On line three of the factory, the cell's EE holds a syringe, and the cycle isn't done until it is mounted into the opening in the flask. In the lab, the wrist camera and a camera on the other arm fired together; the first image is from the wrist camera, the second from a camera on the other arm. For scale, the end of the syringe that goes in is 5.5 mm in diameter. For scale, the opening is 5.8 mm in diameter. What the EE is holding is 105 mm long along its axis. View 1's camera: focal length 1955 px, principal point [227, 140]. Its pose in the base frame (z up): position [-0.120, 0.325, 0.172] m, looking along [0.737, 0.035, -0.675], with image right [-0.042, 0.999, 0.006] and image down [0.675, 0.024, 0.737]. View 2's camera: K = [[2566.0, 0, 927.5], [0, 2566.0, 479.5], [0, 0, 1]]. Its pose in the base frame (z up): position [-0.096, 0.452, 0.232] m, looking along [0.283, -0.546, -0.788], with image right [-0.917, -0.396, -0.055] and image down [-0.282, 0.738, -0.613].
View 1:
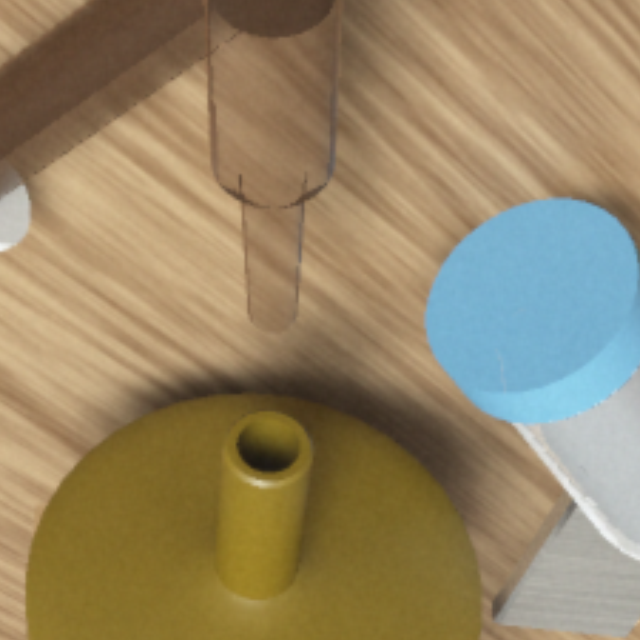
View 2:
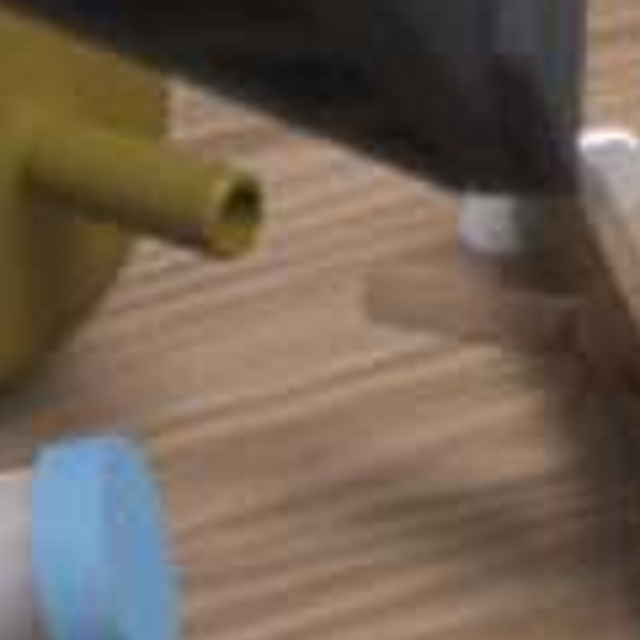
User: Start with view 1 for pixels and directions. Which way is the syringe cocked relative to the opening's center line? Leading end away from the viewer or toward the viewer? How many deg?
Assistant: 5 degrees away
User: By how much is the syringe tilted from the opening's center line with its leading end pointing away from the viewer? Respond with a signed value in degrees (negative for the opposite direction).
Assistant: 5
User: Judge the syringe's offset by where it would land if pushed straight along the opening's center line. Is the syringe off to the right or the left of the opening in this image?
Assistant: The left
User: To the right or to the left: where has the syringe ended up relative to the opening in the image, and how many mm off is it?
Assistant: To the left, 0.8 mm
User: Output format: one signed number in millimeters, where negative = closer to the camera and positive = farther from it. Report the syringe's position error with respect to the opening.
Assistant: 5.8
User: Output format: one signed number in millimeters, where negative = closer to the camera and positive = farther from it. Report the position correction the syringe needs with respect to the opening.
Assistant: -5.8
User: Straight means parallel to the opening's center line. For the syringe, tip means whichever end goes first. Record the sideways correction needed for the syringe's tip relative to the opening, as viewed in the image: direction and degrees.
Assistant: Left, 3°
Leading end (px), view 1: [272, 312]
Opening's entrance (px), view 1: [268, 445]
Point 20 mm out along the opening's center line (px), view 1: [282, 311]
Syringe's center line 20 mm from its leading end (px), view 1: [272, 176]
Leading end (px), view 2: [374, 296]
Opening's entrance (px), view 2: [239, 216]
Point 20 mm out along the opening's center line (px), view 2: [435, 275]
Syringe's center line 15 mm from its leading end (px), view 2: [523, 324]
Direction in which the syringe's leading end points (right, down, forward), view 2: [-0.93, -0.19, 0.31]
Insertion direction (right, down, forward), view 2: [-0.92, -0.28, 0.28]
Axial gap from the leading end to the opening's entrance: 0.0122 m
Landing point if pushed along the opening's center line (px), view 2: [257, 260]
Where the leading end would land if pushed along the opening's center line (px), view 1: [264, 392]
